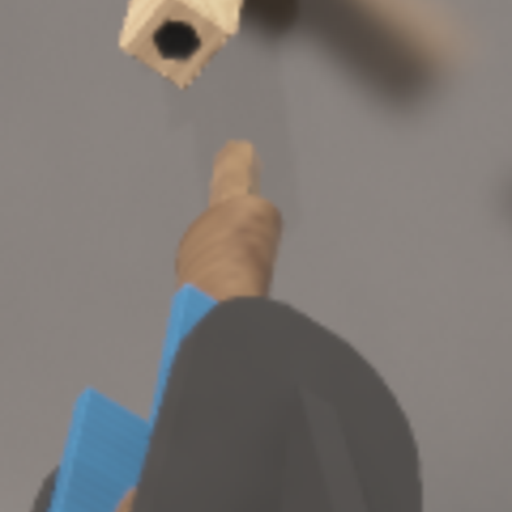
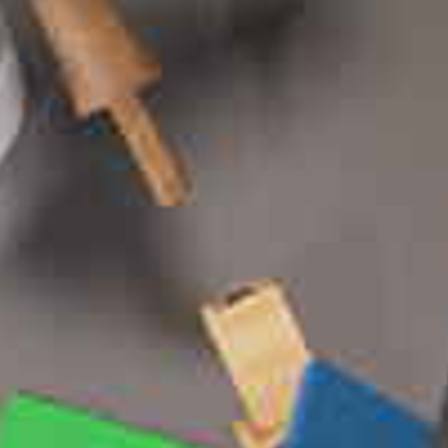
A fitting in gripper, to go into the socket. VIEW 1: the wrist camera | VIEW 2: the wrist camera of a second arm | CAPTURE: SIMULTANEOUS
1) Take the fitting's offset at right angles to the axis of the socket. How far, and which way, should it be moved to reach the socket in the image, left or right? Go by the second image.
1.4 mm right

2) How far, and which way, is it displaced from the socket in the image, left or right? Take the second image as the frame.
1.4 mm left

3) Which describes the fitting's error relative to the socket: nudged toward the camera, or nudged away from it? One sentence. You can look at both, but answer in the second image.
It's nudged away from the camera.

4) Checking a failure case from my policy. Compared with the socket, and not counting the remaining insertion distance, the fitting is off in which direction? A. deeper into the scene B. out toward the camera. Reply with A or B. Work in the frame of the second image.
A

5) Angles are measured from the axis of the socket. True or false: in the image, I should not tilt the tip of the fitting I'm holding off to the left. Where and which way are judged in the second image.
False
